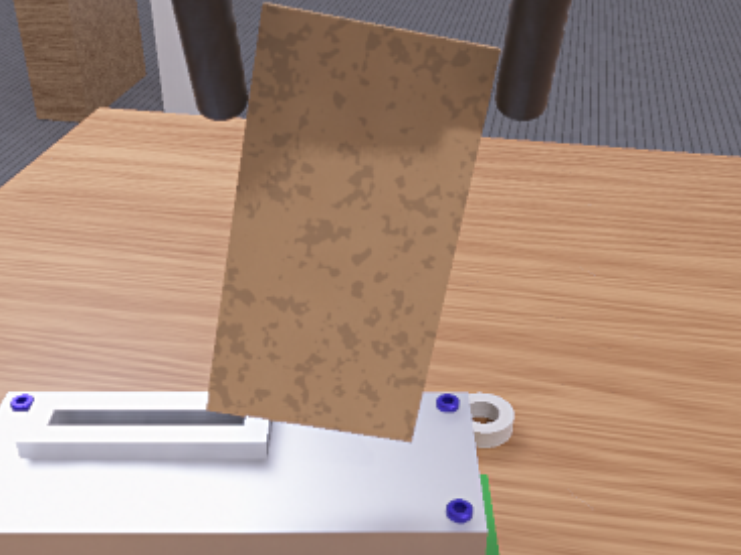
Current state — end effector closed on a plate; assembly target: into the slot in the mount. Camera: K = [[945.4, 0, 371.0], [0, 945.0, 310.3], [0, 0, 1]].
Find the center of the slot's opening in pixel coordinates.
[148, 417]

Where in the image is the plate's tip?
[309, 422]

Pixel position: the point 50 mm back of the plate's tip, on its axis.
[350, 198]

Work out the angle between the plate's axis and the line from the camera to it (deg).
63°

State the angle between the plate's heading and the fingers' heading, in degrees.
42°

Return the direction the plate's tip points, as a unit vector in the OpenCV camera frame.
[-0.18, 0.92, 0.34]

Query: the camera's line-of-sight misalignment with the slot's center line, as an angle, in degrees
52°

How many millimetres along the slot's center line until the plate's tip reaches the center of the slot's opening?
12 mm

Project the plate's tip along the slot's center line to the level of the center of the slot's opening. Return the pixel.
[311, 463]

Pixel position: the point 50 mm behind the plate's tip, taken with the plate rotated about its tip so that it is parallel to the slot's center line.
[300, 213]

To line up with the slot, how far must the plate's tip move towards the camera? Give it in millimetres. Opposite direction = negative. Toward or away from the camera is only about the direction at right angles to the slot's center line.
-24

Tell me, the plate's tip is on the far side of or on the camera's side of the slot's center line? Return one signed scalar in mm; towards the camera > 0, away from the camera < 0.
24

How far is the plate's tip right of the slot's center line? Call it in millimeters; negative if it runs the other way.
36

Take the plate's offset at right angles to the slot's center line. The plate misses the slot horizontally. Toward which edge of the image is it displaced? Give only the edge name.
right

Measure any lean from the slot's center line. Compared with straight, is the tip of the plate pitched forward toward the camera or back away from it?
The tip is pitched forward toward the camera.

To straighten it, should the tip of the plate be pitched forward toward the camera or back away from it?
The tip should be pitched back away from the camera.

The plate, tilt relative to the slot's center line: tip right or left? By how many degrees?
Left, 13°
